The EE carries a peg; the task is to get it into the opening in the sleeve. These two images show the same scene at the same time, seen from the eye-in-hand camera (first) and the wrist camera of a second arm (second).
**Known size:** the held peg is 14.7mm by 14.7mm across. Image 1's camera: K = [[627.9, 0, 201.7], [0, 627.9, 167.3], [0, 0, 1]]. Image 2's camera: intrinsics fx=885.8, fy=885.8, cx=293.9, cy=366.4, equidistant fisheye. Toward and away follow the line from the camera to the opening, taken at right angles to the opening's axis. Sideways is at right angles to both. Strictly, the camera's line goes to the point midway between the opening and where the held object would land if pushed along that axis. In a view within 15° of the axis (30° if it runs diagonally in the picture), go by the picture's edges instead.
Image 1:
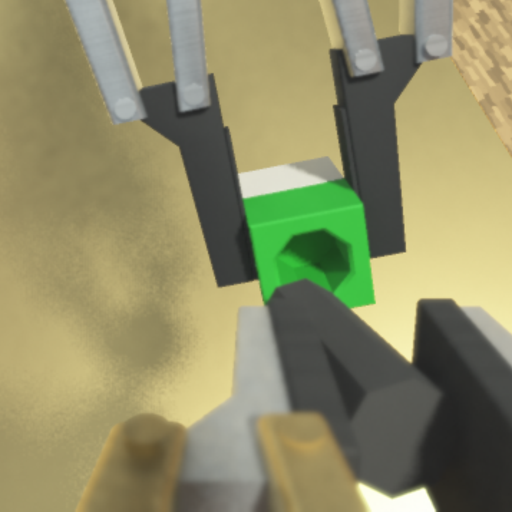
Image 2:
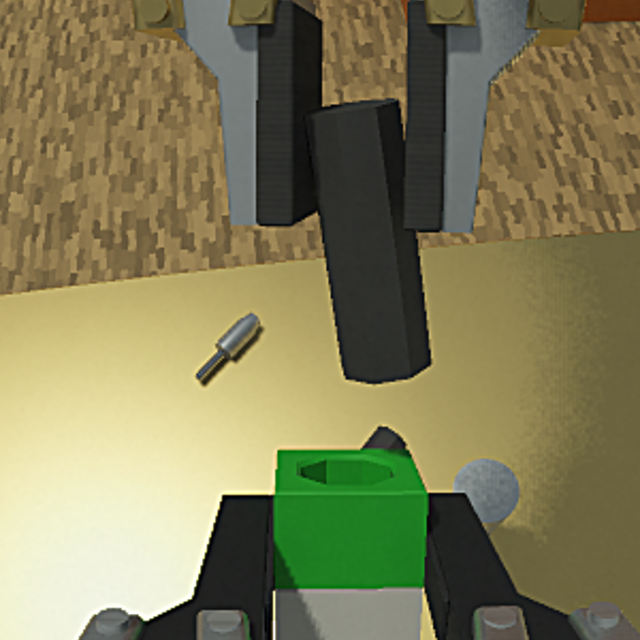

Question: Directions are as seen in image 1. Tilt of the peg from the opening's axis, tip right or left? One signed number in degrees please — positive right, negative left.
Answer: -10.5

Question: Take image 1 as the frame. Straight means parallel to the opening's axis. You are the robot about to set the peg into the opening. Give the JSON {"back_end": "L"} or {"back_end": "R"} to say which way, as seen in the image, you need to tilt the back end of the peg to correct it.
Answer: {"back_end": "L"}

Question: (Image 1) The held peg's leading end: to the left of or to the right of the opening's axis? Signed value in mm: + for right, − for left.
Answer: -6

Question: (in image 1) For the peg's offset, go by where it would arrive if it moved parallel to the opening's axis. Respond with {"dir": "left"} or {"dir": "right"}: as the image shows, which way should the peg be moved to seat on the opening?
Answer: {"dir": "right"}

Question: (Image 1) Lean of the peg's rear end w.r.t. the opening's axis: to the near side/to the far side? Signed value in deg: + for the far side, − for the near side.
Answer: -8.5
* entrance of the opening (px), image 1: (314, 266)
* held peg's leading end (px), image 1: (299, 317)
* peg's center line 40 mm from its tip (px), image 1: (389, 424)
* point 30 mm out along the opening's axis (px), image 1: (346, 345)
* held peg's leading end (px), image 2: (386, 365)
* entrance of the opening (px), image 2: (347, 468)
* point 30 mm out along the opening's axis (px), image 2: (349, 295)
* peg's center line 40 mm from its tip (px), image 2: (353, 129)
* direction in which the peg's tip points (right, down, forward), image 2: [0.16, 0.92, 0.36]
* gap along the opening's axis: 18 mm
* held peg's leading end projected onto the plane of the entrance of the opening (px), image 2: (383, 467)
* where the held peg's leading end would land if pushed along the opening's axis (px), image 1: (285, 273)

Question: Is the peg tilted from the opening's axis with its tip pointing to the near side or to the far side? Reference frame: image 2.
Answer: far side

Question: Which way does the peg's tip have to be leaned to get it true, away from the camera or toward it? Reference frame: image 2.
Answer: Toward

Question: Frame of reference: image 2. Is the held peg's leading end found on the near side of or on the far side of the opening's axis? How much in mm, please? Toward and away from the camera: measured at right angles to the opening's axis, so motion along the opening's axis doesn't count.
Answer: far side, 1 mm
